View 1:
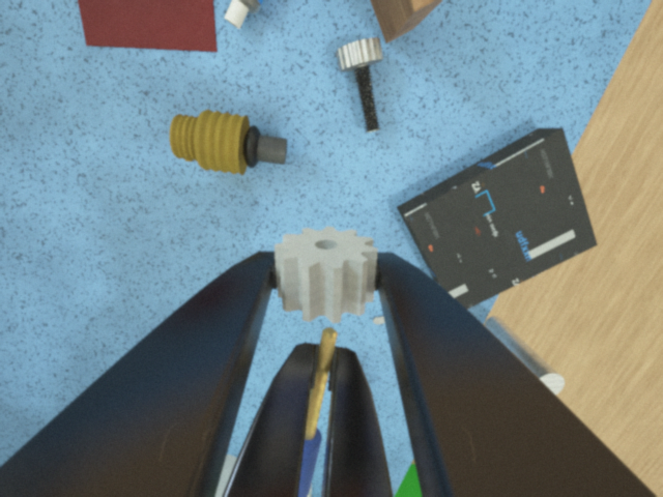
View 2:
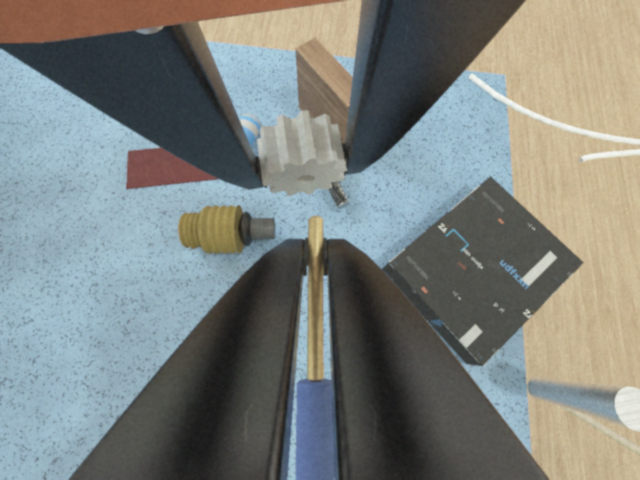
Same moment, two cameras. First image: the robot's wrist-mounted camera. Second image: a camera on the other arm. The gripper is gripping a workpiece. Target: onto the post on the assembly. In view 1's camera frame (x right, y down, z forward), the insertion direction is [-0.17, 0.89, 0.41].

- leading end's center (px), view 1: (325, 294)
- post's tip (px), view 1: (330, 330)
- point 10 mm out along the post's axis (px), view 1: (335, 306)
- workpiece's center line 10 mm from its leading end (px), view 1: (326, 267)
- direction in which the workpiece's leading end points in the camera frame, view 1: [-0.01, 0.91, 0.42]
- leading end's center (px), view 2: (305, 179)
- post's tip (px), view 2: (315, 217)
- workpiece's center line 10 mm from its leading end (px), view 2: (301, 155)
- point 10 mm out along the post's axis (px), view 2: (315, 190)
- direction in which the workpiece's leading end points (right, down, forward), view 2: [0.16, 0.96, -0.22]
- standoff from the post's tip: 14 mm
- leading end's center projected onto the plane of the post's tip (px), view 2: (304, 217)
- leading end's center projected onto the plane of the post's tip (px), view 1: (319, 329)
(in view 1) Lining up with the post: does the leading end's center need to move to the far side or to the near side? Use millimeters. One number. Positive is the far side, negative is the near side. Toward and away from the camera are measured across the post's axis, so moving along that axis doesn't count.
0
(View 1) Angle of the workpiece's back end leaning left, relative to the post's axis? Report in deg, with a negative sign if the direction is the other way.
9
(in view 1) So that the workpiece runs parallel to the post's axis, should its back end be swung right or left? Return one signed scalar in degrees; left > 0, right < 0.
-9
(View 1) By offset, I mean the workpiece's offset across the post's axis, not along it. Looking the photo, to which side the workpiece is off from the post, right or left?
Left
